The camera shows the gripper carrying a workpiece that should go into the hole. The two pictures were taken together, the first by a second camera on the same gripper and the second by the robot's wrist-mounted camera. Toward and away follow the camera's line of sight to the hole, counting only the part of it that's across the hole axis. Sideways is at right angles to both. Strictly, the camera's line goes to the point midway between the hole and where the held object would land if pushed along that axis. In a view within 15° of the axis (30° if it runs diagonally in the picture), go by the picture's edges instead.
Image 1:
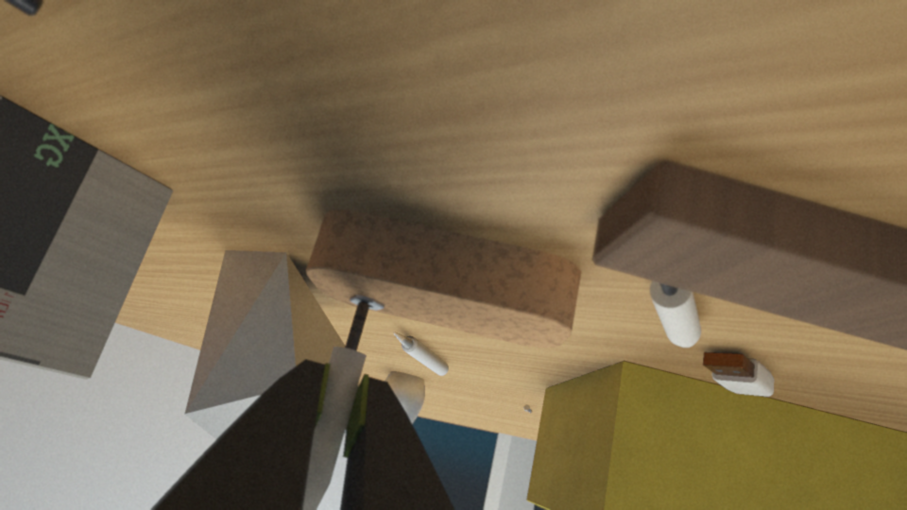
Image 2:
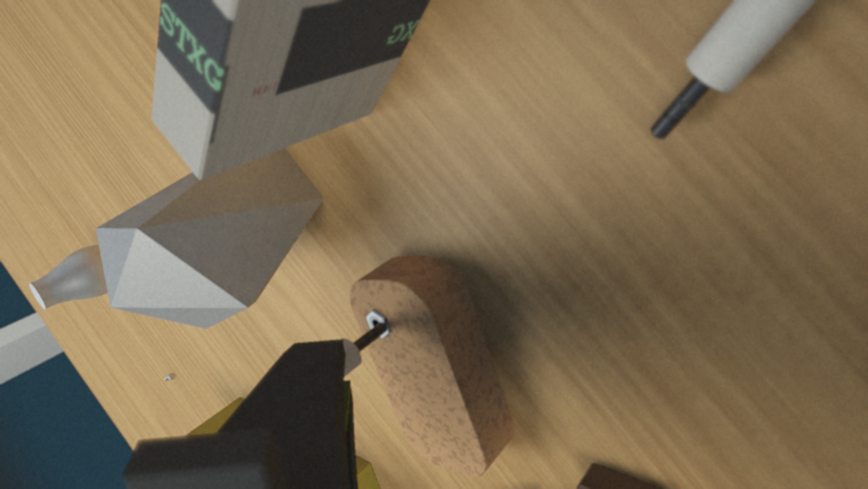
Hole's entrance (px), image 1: [366, 305]
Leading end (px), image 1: [364, 302]
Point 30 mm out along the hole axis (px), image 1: [335, 411]
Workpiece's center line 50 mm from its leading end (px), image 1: [308, 491]
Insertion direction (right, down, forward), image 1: [0.23, -0.91, 0.33]
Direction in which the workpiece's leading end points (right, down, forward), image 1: [0.23, -0.91, 0.33]
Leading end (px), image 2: [384, 326]
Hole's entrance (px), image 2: [377, 325]
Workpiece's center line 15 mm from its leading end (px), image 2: [348, 353]
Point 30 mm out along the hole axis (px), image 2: [300, 382]
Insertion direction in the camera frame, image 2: [0.63, -0.42, 0.65]
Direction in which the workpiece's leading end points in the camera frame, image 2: [0.63, -0.42, 0.65]
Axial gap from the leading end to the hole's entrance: 0.1 mm
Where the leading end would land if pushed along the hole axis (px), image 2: [384, 326]
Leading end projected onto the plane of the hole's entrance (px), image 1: [364, 301]
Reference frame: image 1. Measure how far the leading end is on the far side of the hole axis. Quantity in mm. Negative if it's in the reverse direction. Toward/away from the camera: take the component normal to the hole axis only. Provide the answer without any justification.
-3.4
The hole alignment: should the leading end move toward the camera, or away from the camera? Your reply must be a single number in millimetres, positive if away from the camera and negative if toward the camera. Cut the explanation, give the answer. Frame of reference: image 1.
+3.4
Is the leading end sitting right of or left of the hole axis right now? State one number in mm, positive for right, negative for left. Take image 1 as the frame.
-0.7
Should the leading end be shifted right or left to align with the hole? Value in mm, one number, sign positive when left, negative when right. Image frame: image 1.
-0.7
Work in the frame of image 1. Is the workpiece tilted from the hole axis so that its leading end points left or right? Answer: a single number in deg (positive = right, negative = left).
0
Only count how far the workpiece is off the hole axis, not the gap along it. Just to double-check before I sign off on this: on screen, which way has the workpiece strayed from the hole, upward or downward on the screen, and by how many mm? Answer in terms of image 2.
Downward, 1.6 mm
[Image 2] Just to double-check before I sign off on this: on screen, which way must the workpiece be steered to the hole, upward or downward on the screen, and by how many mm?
Upward, 1.6 mm
